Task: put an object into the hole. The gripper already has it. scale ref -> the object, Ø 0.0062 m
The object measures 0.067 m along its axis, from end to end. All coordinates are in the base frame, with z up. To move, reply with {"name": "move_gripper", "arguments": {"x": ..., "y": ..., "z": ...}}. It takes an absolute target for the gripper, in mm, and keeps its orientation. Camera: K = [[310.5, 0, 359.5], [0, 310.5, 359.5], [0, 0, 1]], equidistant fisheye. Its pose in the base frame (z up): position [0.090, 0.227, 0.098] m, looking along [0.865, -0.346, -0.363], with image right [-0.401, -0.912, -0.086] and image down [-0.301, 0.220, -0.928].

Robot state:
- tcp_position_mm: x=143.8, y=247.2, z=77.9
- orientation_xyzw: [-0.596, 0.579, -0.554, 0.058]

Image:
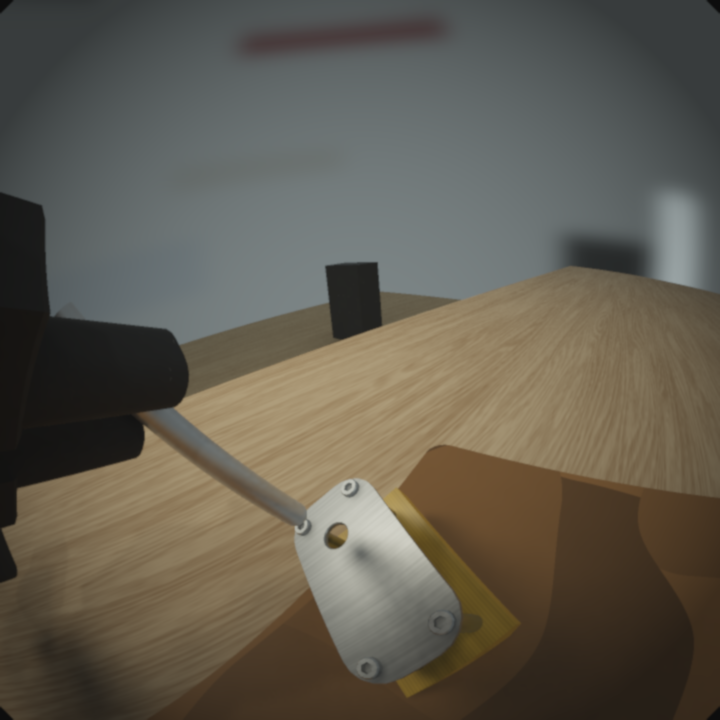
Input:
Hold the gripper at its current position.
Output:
{"name": "move_gripper", "arguments": {"x": 143.8, "y": 247.2, "z": 77.9}}
